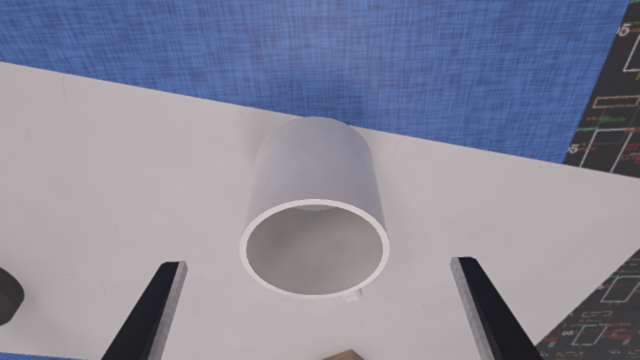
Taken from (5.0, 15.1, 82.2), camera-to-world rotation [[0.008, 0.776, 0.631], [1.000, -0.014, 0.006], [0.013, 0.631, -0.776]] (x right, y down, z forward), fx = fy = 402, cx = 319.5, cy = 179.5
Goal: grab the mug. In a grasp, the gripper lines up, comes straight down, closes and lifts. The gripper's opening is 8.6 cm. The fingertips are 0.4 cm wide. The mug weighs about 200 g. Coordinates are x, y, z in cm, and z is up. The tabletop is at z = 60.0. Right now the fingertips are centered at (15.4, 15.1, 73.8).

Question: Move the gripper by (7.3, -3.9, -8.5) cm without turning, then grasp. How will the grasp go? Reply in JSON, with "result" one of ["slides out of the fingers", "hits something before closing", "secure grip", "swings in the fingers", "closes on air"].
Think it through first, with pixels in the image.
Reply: Open fingertips: (183, 231) and (325, 229)
Their height above the table: 5.2 cm
Way in: clear.
The fingers overlap it by 2.6 cm from their tips.
Width at the pads: 0.3 cm
Once gripped, the pads press on it head-on.
Weight: about 200 g
Center of mass: (318, 205), 4.0 cm horizontally from the middle of where it's gripped
The pads can hold that.
Answer: {"result": "secure grip"}

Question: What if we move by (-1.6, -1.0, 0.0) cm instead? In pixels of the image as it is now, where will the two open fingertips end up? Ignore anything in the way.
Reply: (142, 229) and (428, 225)

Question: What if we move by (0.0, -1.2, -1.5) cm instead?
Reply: (164, 230) and (405, 226)
